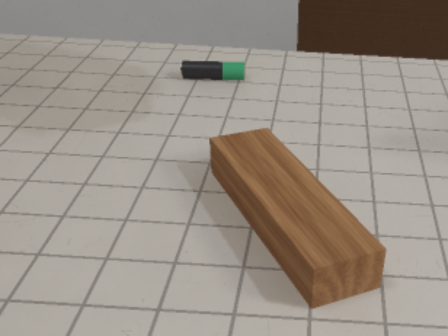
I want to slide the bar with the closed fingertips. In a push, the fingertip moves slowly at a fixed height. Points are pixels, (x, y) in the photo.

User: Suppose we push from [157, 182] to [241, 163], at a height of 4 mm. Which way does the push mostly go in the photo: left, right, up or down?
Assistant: right

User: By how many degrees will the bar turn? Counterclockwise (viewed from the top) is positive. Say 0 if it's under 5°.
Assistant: -26
